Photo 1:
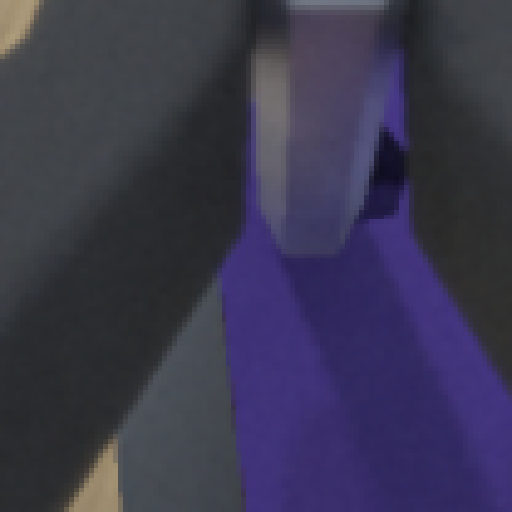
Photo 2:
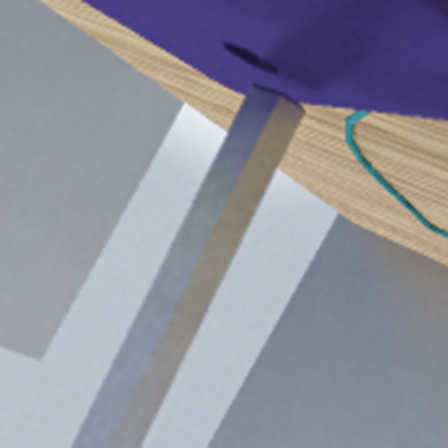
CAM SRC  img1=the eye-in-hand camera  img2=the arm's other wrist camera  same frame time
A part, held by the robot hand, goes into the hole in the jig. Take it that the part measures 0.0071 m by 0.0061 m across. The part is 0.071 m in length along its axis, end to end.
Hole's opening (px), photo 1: (360, 170)
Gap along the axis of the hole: 0.0025 m
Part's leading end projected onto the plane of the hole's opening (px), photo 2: (289, 77)
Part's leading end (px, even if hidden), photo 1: (310, 205)
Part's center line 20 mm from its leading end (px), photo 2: (191, 271)
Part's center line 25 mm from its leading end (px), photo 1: (317, 136)
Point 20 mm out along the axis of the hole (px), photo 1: (371, 79)

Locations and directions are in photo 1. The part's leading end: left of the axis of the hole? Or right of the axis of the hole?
Left
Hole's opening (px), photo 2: (250, 58)

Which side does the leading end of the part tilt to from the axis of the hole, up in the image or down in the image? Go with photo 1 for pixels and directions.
Up

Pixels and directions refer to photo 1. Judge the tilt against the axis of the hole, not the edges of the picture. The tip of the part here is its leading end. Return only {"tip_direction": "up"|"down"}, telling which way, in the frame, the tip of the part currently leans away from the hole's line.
{"tip_direction": "up"}
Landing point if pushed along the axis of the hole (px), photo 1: (310, 214)

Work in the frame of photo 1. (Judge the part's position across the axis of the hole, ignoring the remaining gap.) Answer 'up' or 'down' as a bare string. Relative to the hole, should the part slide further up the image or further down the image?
up

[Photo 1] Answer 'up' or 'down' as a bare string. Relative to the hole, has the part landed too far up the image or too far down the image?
down

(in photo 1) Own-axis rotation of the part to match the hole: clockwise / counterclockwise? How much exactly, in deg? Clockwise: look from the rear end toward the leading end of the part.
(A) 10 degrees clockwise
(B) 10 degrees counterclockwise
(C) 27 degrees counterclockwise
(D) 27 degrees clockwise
B
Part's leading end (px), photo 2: (277, 98)
